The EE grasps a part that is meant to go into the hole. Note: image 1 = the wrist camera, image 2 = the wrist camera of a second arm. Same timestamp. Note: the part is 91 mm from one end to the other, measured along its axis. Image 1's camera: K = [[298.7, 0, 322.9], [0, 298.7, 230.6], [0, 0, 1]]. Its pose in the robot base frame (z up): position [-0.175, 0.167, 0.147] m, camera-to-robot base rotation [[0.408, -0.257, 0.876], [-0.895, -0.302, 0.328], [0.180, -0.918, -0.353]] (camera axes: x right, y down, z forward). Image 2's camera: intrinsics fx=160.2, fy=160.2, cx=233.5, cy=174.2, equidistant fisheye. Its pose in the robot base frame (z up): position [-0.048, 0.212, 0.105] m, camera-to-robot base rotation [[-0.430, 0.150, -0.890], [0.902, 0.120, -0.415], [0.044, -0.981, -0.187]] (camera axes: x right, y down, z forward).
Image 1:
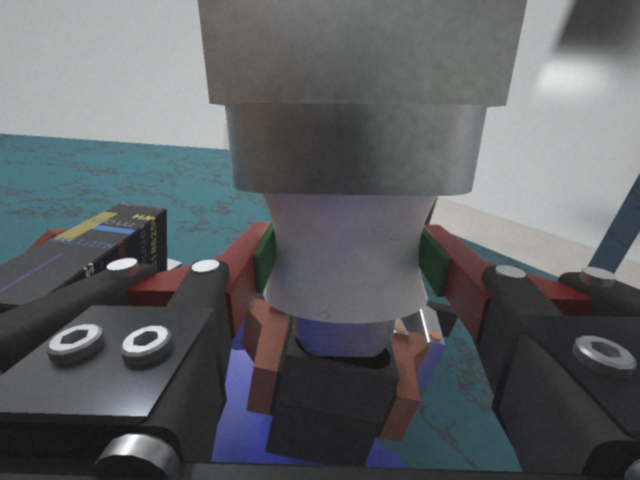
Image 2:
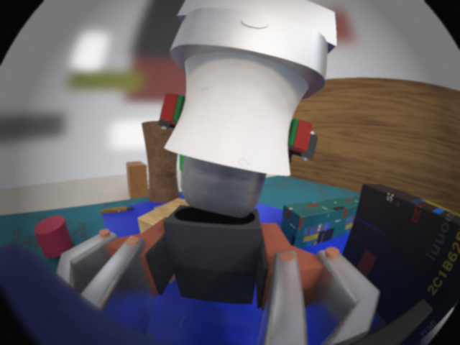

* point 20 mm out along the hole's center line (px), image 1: [358, 295]
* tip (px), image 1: [342, 344]

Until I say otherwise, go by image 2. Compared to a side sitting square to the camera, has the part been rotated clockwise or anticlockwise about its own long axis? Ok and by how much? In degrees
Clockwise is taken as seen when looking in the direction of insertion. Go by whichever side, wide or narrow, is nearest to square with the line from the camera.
4° clockwise
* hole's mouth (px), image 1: [343, 346]
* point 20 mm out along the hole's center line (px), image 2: [212, 163]
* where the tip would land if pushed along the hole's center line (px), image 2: [216, 213]
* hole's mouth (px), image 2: [213, 215]

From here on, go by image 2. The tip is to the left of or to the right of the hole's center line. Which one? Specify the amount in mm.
1.2 mm right

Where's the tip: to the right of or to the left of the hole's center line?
right

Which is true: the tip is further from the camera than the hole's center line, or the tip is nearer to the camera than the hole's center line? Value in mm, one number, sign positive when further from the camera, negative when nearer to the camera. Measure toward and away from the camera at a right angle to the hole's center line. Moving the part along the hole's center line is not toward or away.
2.0
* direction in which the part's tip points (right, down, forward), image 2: [-0.22, 0.96, 0.20]

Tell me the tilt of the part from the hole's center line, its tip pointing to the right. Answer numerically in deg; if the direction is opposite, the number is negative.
-12

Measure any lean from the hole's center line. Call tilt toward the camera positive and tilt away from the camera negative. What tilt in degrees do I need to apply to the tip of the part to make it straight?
+3°
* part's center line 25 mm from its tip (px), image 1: [345, 274]
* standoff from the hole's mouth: 2.8 mm
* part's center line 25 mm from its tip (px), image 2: [229, 143]
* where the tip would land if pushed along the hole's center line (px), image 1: [340, 350]

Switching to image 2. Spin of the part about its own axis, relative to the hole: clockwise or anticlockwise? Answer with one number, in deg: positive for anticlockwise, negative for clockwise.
1

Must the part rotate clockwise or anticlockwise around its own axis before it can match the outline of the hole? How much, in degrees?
1° clockwise
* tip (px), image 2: [216, 206]
